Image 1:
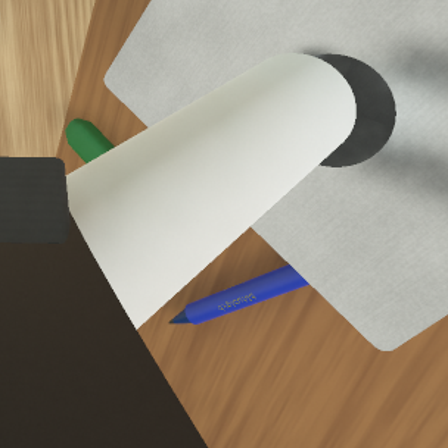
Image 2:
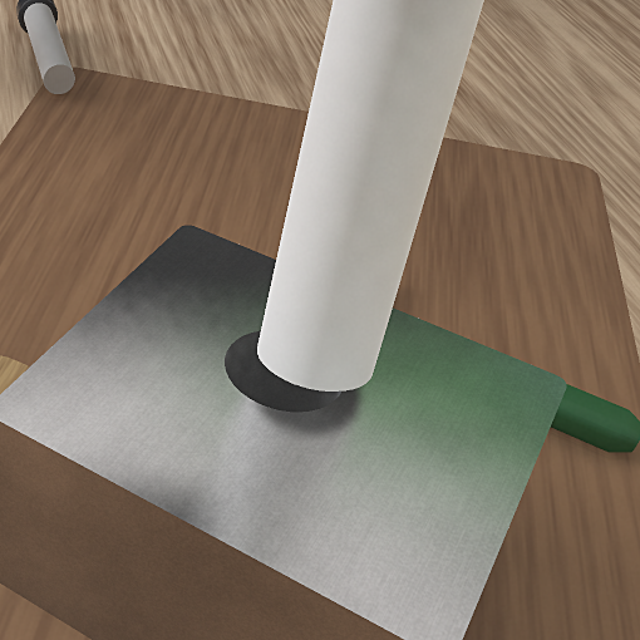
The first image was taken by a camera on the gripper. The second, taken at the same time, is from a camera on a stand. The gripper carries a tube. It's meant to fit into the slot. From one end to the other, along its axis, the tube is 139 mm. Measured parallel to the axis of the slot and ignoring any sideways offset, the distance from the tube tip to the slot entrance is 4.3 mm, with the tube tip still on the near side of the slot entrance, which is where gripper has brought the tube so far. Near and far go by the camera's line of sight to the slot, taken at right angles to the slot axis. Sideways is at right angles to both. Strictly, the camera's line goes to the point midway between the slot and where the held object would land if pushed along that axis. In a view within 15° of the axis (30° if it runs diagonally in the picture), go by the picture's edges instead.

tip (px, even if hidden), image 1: [298, 104]
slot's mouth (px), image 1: [328, 111]
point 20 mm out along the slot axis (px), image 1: [298, 124]
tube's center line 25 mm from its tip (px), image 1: [252, 137]
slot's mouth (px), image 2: [284, 369]
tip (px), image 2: [313, 362]
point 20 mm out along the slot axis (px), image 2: [301, 307]
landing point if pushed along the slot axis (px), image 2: [309, 374]
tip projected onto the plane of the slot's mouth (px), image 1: [304, 101]

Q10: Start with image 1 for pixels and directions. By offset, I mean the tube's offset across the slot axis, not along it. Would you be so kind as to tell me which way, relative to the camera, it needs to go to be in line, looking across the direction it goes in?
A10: Toward the camera

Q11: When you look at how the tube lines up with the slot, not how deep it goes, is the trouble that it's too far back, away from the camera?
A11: Yes

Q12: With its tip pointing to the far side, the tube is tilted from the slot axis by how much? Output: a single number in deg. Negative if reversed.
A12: -7

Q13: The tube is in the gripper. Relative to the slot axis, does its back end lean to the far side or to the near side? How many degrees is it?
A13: 7° to the far side

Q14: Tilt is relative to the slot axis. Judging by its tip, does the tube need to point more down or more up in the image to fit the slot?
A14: down

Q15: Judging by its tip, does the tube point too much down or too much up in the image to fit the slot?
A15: up

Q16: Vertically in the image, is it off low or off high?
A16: High

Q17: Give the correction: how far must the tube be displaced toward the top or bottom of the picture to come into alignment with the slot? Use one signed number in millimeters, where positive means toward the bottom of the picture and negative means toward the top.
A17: +4.7 mm
